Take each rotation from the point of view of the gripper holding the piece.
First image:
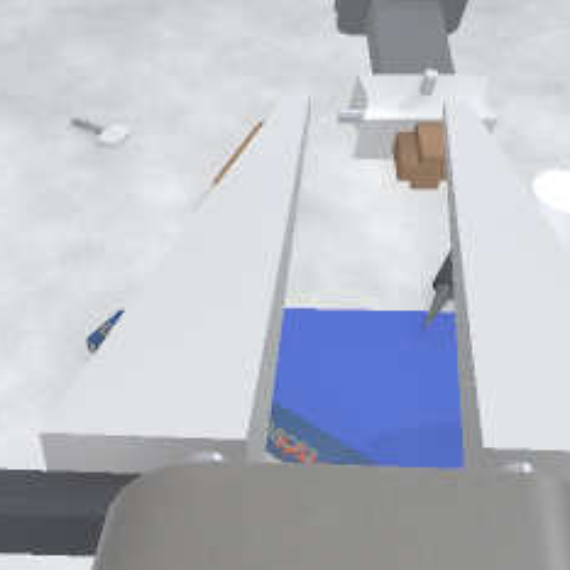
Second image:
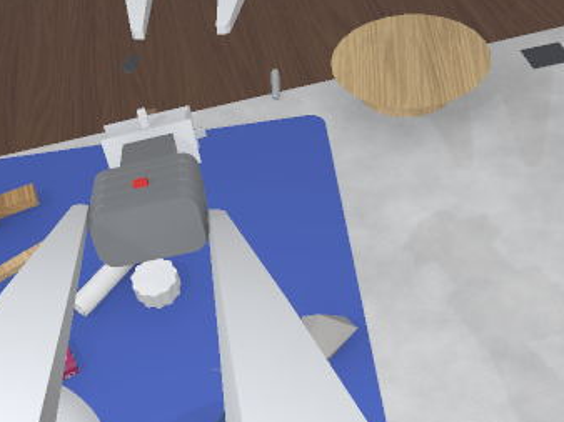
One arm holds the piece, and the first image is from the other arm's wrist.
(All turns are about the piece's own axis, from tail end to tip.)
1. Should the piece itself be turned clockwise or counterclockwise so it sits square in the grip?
Clockwise
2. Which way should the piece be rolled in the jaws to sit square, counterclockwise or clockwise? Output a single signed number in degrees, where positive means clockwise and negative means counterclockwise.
16
